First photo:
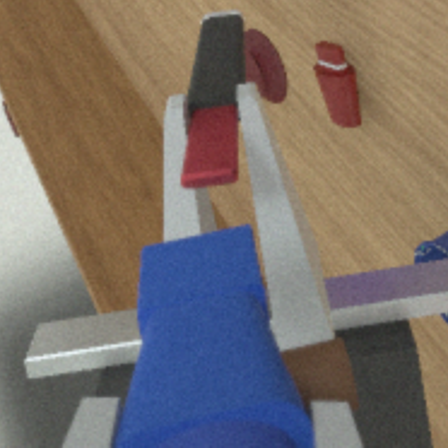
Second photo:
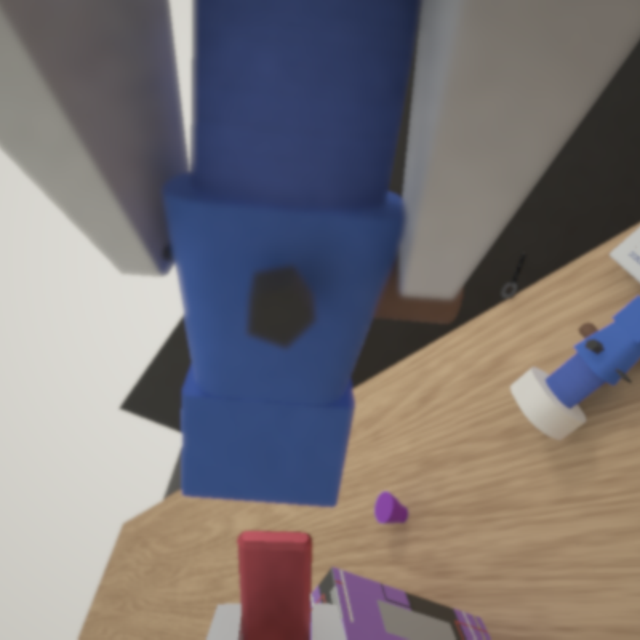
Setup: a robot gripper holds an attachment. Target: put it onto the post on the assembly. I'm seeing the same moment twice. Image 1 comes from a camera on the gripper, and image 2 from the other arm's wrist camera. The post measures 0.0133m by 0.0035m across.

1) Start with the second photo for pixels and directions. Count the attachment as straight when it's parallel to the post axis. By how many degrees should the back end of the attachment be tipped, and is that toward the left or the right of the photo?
5°, toward the left.

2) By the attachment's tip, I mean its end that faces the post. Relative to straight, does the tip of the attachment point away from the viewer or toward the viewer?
away

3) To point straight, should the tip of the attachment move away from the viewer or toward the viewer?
toward

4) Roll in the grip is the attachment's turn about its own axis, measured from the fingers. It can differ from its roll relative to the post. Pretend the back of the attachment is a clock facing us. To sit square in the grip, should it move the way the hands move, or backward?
It should move the way the hands move, 10°.

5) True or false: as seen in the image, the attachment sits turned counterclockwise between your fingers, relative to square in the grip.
True

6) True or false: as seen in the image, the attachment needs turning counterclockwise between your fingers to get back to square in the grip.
False

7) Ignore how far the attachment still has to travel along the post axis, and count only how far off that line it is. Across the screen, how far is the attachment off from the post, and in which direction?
1.8 mm to the left

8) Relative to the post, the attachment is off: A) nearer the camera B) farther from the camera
A

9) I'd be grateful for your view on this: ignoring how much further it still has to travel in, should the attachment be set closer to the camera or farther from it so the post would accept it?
farther

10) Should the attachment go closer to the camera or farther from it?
Farther
